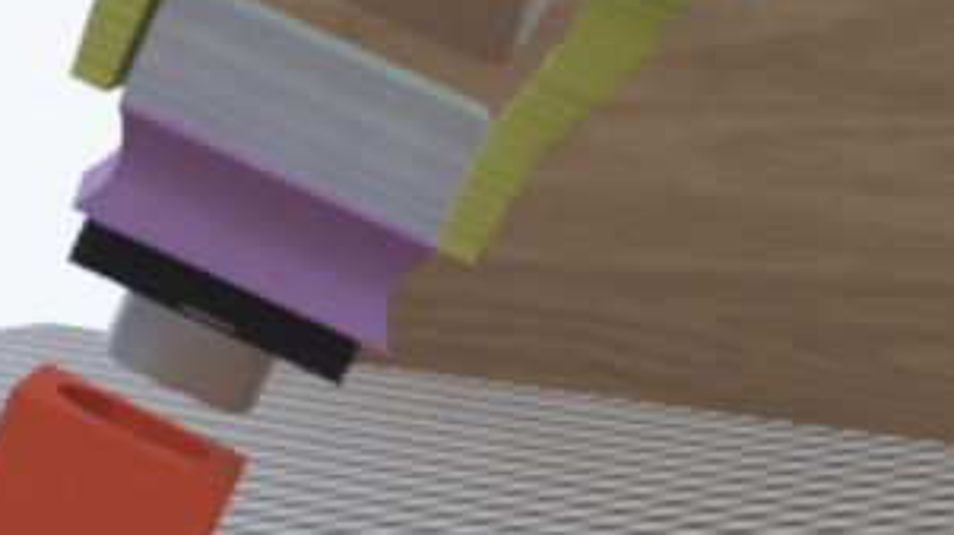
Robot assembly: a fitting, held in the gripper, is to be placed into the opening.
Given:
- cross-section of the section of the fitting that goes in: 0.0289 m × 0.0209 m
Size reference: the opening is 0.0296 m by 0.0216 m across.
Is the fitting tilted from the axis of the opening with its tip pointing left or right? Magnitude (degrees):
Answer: 0 degrees
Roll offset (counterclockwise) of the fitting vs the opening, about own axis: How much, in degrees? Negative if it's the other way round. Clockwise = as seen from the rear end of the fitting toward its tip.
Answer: 7
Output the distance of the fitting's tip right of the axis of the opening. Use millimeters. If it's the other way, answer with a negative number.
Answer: 3.4
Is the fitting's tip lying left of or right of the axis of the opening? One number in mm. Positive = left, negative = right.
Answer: -3.4
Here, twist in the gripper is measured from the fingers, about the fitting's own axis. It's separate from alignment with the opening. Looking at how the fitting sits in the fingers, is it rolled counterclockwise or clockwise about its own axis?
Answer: counterclockwise
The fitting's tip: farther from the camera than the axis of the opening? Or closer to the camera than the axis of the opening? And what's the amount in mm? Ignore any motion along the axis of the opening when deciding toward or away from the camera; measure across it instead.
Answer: Hard to tell from this view: somewhere between 12.0 mm closer and 1.0 mm farther. A closer look or another angle would help.
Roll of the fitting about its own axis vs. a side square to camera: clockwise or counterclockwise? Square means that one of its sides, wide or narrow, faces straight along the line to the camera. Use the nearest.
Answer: counterclockwise
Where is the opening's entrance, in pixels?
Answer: x=133, y=421
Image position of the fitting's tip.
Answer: x=174, y=379
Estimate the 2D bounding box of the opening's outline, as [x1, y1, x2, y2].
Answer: [56, 384, 210, 459]
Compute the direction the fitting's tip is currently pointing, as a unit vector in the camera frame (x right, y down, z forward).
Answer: [-0.41, 0.88, 0.24]
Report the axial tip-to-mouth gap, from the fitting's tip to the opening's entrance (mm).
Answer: 10.9
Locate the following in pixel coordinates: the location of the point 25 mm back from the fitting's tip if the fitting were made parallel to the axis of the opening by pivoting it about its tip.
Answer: x=235, y=248
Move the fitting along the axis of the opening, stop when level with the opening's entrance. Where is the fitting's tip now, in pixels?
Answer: x=149, y=435
